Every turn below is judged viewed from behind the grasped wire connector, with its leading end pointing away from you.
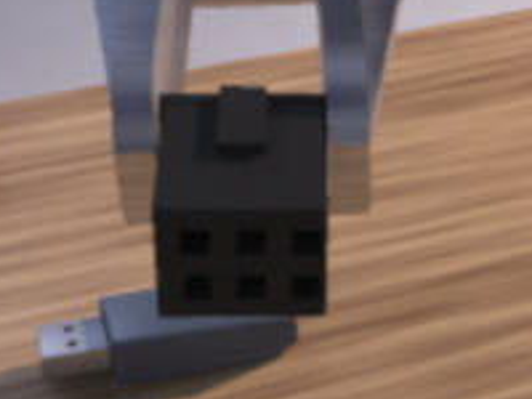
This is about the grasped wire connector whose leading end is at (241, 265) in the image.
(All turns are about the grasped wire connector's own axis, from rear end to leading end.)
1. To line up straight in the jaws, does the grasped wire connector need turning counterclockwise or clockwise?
clockwise
